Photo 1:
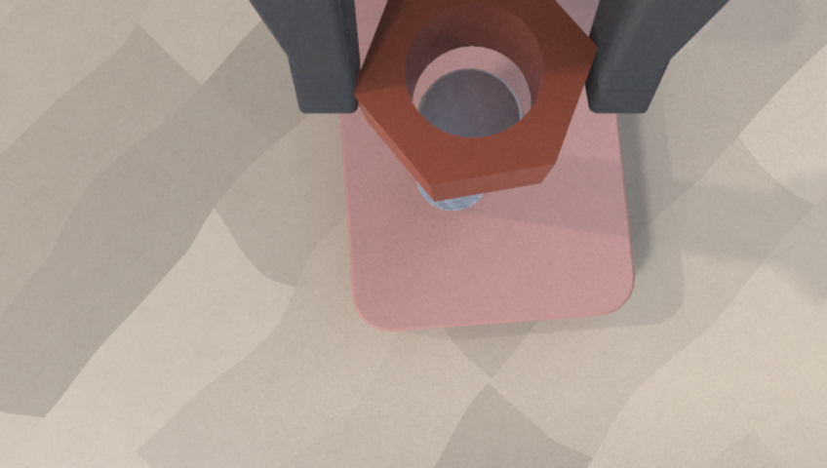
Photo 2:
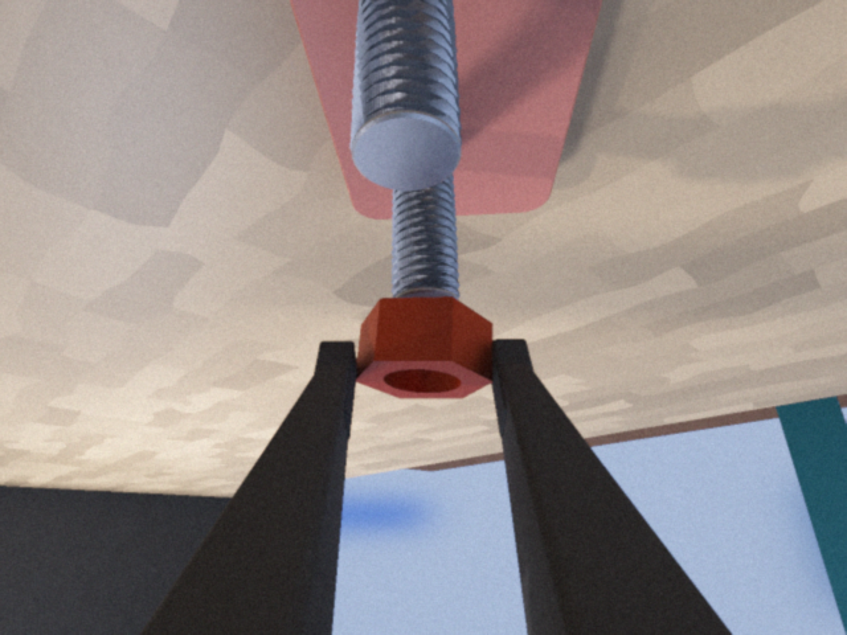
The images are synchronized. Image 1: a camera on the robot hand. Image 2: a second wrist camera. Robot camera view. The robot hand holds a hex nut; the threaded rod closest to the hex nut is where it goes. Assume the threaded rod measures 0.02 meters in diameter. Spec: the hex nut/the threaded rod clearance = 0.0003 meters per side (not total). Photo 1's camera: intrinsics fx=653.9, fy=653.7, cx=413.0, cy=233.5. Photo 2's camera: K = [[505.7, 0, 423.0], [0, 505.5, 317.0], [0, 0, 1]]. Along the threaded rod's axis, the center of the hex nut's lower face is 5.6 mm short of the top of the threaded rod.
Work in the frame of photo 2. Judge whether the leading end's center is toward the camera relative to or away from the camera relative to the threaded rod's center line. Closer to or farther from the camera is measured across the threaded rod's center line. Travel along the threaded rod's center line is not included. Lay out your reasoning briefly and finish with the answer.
Photo 2: leading end at [425, 323], threaded rod at [425, 306]
Photo 1: leading end at [471, 103], threaded rod at [470, 118]
Let g be the gap along the axis, d the offset away from photo 2's camera, and s the offset to the right in photo 2
s ≈ -0.2 mm
In photo 2 it looks 4.5 mm out along the axis: 0.9 g + 0.43 d = 4.5
In photo 1 it looks 2.5 mm out along the axis: 0.28 g - 0.91 d + 0.32 s = 2.5
Solving: g = 5.5 mm, d = -1.1 mm
So: Toward

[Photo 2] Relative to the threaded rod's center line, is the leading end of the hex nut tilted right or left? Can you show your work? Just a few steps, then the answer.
Leading end at [425, 323]
10 mm back along its center line: [423, 357]
If it were straight, that would be at [426, 357]
The difference has a component of 2.5 px left
At about 3.72 px/mm, that's 2.5 / 3.72 = 0.7 mm
Its back end leans asin(0.7 / 10) = 4° that way, so its leading end points right
So: Right

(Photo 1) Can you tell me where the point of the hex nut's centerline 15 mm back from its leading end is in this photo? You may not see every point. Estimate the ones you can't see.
[473, 74]

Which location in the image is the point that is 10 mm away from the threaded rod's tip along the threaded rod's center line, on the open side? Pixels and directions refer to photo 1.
[475, 102]

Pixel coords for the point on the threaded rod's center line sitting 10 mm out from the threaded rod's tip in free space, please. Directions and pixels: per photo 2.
[426, 339]

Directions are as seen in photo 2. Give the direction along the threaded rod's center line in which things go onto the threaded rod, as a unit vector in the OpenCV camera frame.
[-0.02, -0.91, 0.41]

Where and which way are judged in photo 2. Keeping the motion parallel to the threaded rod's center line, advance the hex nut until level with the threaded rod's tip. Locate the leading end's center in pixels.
[425, 305]

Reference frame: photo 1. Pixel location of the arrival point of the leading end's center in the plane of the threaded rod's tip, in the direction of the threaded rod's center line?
[468, 112]

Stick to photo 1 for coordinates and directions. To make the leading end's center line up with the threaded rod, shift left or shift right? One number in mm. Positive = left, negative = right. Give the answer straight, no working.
-0.6

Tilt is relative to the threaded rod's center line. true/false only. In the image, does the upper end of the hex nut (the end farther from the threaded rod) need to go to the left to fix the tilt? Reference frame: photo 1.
false
